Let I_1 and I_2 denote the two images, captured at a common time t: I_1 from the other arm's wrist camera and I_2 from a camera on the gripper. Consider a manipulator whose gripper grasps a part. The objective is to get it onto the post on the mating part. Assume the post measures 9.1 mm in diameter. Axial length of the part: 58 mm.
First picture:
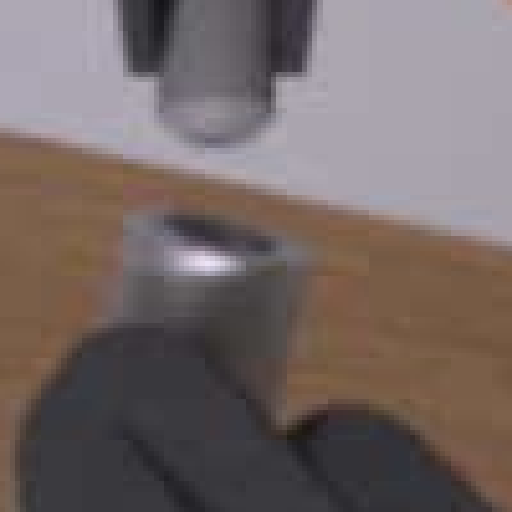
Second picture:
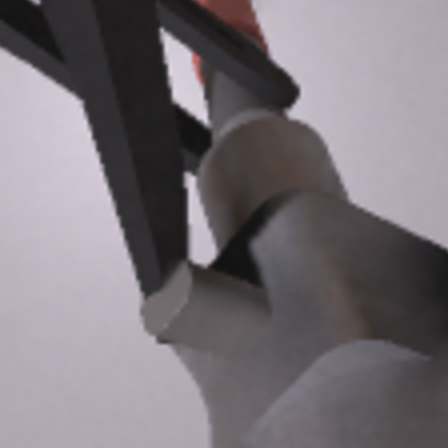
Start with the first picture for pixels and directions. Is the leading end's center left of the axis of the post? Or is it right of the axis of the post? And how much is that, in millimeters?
Right, 0.4 mm
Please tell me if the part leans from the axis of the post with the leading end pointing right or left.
Right
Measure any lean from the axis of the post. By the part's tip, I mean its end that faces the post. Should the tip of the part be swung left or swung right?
It should be swung left.
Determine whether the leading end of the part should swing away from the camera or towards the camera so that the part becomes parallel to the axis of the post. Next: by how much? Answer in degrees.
Away, 22.5 deg
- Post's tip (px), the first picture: (216, 139)
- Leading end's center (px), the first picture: (222, 234)
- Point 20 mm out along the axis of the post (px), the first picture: (216, 403)
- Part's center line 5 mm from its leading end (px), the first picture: (207, 297)
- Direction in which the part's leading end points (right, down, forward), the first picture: [0.22, -0.94, -0.27]
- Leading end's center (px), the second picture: (262, 172)
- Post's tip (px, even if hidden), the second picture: (258, 156)
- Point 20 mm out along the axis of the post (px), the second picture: (275, 217)
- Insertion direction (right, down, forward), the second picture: [-0.11, -0.55, 0.83]
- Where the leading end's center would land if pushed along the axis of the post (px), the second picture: (256, 151)
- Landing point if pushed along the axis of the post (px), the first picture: (222, 137)
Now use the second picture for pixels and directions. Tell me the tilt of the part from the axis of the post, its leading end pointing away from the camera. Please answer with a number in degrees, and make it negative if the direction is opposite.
-25.3
